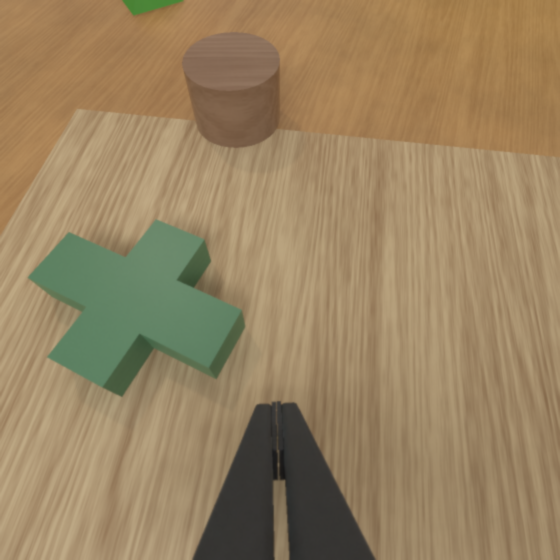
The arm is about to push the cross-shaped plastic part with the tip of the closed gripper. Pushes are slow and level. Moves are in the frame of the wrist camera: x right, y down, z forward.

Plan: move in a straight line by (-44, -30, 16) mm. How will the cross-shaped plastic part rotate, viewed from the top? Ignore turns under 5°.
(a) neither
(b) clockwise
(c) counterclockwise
a

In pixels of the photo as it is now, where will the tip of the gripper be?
(170, 328)

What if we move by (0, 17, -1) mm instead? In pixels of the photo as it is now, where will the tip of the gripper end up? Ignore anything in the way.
(276, 461)
